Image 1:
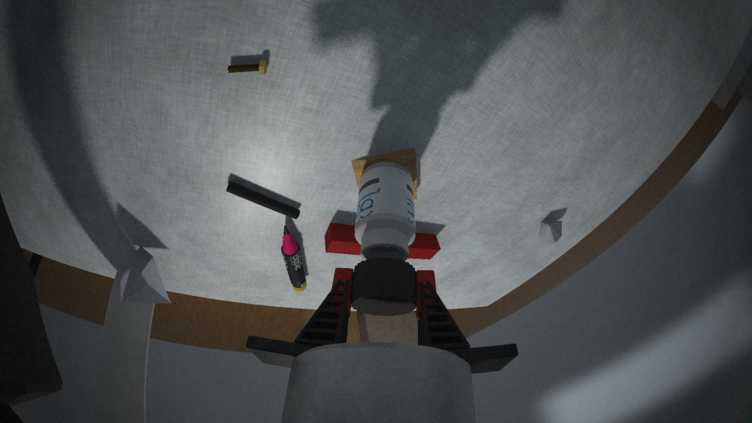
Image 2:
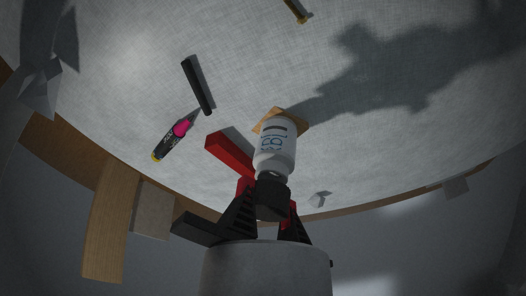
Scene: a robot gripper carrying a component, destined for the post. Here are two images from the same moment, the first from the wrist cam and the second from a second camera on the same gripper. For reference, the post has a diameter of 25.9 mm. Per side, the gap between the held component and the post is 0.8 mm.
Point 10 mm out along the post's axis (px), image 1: (383, 273)
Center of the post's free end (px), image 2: (270, 179)
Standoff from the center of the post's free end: 9.2 mm
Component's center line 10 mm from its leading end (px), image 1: (384, 289)
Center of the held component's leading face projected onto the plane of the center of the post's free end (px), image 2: (271, 179)
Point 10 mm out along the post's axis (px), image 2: (269, 191)
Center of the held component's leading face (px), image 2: (269, 190)
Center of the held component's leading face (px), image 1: (384, 271)
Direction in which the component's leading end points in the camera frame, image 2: [0.18, -0.74, 0.64]
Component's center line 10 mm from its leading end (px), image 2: (267, 202)
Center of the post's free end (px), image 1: (384, 256)
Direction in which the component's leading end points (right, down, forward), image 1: [0.05, -0.79, 0.61]
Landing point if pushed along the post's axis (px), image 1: (385, 256)
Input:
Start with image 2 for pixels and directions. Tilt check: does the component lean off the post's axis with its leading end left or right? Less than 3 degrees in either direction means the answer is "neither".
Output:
neither
